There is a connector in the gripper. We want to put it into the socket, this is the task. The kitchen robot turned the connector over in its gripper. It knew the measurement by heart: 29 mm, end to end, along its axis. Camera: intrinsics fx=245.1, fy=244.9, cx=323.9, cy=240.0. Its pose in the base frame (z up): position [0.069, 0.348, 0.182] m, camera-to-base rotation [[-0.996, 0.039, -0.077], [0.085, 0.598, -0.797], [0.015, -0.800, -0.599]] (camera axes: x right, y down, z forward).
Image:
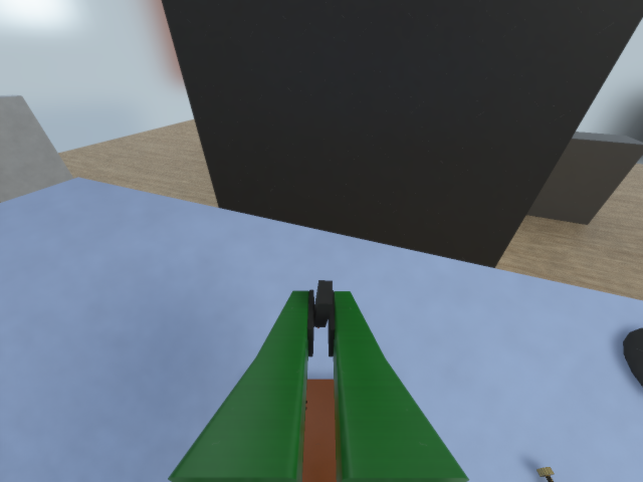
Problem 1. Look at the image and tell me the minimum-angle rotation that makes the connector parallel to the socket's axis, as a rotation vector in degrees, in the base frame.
[16, 3, 0]
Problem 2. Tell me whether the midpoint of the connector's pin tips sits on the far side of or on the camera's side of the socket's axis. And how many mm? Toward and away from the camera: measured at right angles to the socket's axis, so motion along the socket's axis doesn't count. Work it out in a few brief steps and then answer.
Bottom at x=318, y=322, socket at x=305, y=405
Gap along the axis ≈ 88.4 mm
Pushed straight in, it lands at x=318, y=407
Its miss has a component of 3.6 px towards the camera
Scale that way ≈ 1.82 px/mm
Offset = 3.6 / 1.82 = 2.0 mm
Answer: Camera's side, 2.0 mm
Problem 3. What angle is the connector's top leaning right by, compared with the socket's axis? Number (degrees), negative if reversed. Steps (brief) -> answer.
Bottom at x=318, y=322
20 mm back along its center line: x=322, y=302
If it were straight, that would be at x=318, y=289
The difference has a component of 3.4 px right
At about 2.85 px/mm, that's 3.4 / 2.85 = 1.2 mm
Its top leans asin(1.2 / 20) = 3° that way, so its bottom points left
Answer: +3
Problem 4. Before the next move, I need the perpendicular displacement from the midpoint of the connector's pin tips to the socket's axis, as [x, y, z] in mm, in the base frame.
[7.8, -2.0, 0.0]
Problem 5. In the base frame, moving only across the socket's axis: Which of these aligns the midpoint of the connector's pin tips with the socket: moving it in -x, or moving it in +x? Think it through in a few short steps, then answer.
Move right ≈ -7.8 mm, along [-1.00, 0.00, 0.00]
Move away from the camera ≈ 2.0 mm, along [0.00, -1.00, 0.00]
x: -7.8 × -1.0 + 2.0 × 0.0 = 7.8 mm
Answer: +x
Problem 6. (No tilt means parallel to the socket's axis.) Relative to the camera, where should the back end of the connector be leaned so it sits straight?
Away from the camera
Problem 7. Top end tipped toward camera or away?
toward
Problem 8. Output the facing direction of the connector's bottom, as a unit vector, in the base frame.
[0.06, -0.28, -0.96]
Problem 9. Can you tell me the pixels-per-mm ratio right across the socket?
1.6
